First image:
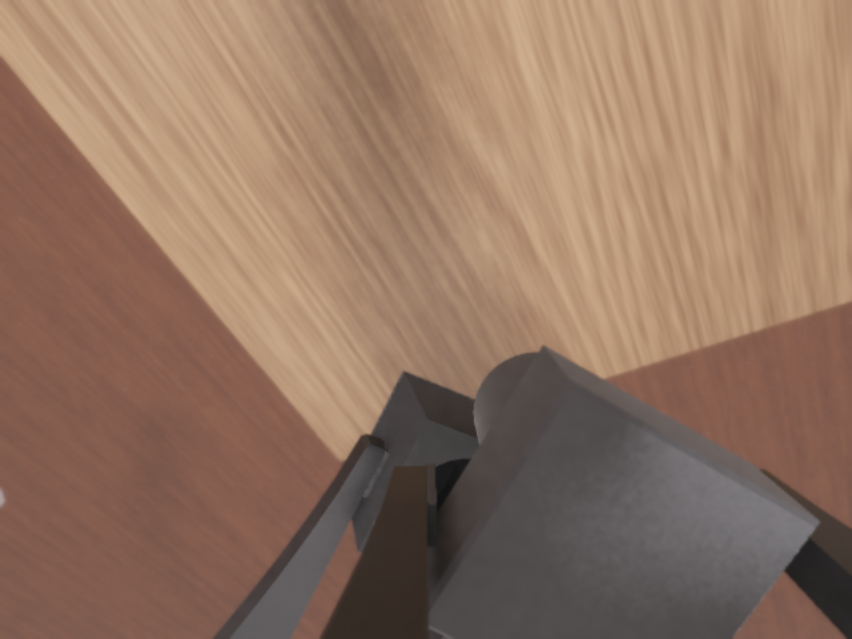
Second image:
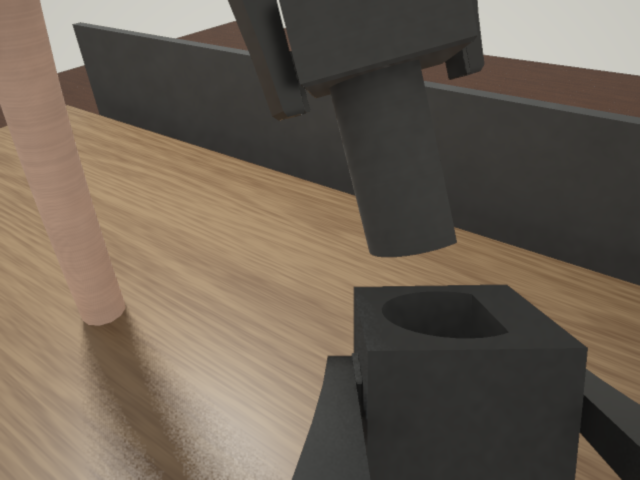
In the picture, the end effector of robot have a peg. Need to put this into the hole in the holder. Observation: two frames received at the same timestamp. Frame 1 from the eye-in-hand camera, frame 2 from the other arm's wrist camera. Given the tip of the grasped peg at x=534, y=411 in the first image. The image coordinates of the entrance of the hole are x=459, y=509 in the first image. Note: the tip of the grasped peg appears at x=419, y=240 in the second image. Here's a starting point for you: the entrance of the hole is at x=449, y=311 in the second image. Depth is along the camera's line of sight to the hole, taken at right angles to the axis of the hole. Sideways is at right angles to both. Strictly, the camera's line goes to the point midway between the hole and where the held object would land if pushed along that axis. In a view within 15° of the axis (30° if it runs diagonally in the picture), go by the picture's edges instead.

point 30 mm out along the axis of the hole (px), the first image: x=490, y=576
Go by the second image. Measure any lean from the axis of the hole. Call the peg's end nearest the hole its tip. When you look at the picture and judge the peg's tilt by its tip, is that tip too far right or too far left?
The tip is too far right.
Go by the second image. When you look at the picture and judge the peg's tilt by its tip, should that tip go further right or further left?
The tip should go further left.
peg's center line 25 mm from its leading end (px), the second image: x=402, y=164
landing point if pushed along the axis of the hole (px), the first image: x=521, y=396
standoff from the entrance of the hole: 10.3 mm
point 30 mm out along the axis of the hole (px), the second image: x=454, y=192
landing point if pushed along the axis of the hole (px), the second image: x=418, y=270
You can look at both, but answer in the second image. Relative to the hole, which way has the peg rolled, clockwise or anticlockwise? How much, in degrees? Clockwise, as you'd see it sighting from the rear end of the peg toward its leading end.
clockwise, 3.4 degrees
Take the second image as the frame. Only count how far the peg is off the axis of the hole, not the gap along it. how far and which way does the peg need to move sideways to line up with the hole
8.9 mm right
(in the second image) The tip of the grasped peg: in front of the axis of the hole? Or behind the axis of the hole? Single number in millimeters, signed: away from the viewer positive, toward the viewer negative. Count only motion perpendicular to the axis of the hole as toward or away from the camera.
38.1
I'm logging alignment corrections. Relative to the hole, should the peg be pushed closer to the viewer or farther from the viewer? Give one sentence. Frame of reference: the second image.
It should be pushed closer to the viewer.
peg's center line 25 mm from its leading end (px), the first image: x=552, y=447
